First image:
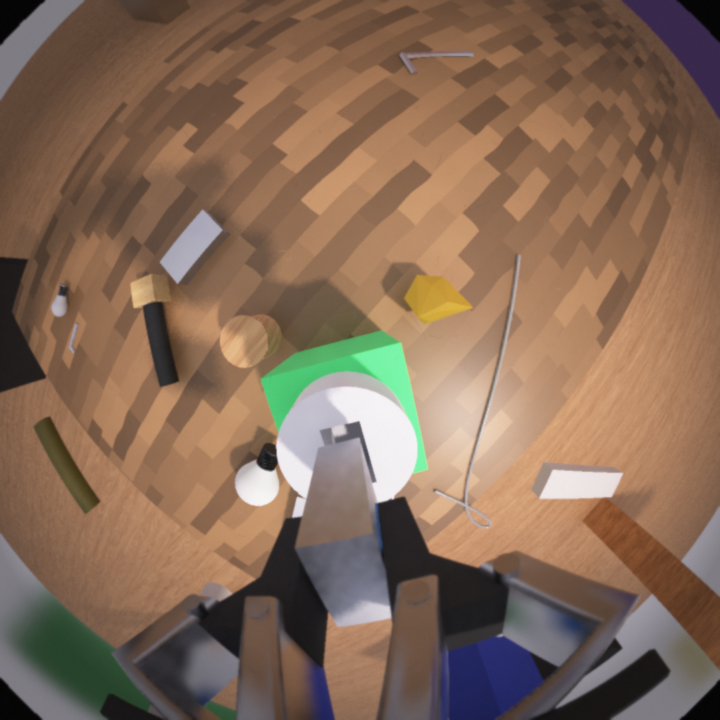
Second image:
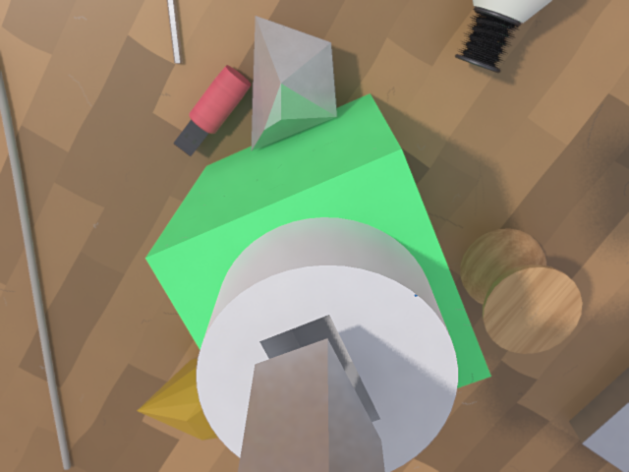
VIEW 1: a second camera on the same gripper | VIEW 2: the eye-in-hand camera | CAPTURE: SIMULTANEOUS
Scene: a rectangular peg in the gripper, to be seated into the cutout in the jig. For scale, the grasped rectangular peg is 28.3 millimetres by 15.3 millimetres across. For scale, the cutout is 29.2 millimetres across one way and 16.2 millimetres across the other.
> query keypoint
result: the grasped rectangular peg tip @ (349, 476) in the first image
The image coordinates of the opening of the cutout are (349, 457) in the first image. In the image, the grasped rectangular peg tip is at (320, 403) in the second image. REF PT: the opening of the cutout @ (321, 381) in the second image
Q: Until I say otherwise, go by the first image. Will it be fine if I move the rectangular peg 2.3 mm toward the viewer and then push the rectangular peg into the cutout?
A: No. Swing the rectangular peg's tail end 5 deg away from the viewer, pivoting on its tip. Then make that move, and push it straight in.

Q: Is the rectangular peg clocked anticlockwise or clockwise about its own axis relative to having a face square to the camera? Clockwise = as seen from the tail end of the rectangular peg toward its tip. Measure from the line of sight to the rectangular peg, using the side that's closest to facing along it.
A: anticlockwise

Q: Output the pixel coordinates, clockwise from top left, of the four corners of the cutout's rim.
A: (319, 430), (359, 420), (377, 482), (339, 490)

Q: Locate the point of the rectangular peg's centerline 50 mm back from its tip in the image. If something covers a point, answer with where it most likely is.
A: (352, 569)

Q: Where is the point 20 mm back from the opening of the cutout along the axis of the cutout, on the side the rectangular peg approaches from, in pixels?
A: (348, 484)

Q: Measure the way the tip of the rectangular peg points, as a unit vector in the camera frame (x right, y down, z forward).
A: [-0.05, -0.08, 1.00]

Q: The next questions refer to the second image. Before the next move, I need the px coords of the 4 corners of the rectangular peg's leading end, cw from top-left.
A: (254, 364), (327, 338), (381, 440), (314, 461)

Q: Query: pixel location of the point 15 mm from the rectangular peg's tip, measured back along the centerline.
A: (320, 462)

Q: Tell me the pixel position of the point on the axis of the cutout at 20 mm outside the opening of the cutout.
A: (322, 443)

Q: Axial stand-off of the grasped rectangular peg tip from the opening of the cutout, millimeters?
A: 10.9 mm

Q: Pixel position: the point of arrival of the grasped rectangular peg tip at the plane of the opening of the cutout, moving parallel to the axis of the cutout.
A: (320, 372)

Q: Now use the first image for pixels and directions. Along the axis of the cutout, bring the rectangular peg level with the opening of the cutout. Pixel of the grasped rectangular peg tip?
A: (349, 462)
